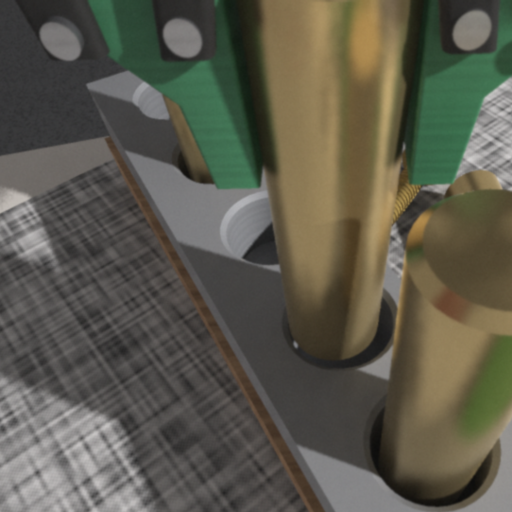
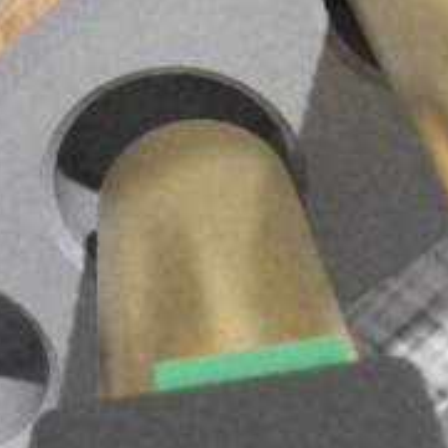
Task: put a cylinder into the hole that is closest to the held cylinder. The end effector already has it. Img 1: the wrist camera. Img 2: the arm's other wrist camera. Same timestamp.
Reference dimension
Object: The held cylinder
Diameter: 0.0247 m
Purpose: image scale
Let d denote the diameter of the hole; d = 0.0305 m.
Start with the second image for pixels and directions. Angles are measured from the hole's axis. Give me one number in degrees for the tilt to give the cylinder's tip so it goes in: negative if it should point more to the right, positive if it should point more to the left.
-3.0°
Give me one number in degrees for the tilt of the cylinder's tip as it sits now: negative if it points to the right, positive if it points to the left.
+3.0°
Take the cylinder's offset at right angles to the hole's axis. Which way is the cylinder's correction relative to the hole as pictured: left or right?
Left
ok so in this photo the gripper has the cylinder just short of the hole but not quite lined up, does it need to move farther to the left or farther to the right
farther to the left
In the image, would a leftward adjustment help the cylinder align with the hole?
Yes
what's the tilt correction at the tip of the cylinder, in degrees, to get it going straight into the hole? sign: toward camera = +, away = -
+2.2°
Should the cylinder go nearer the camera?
Yes
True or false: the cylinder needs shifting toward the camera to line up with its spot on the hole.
True
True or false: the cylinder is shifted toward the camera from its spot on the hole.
False
